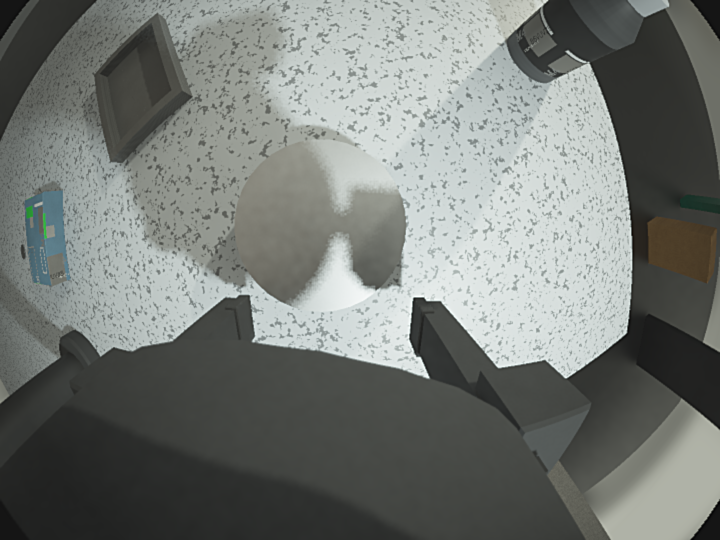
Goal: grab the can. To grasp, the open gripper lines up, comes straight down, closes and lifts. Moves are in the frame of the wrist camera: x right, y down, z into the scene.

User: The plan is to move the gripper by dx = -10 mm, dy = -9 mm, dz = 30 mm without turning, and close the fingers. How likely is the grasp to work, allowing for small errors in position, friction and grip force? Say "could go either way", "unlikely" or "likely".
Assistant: unlikely

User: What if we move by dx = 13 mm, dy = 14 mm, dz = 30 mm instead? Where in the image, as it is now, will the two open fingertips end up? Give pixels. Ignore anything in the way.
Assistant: [292, 330] and [421, 331]

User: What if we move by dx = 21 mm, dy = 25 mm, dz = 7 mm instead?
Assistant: [297, 360] and [444, 358]

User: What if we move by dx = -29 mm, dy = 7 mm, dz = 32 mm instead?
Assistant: [232, 316] and [354, 320]
